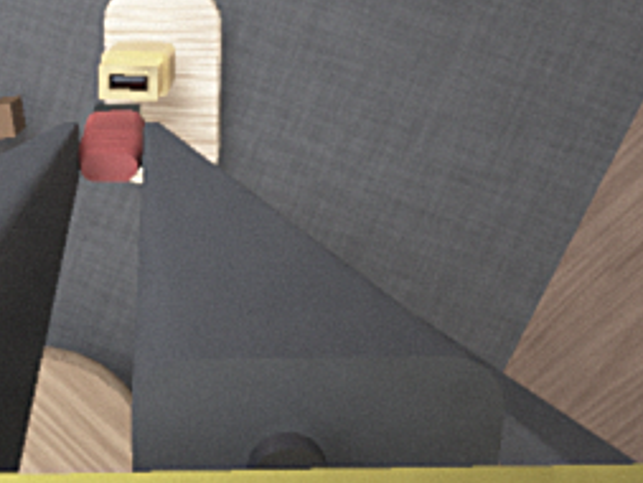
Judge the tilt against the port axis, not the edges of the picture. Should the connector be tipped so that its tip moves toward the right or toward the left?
Its tip should move toward the right.
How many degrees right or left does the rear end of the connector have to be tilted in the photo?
9° left.
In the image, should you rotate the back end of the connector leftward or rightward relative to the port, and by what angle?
Leftward, 9°
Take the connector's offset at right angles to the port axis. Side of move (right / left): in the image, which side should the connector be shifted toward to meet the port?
Left
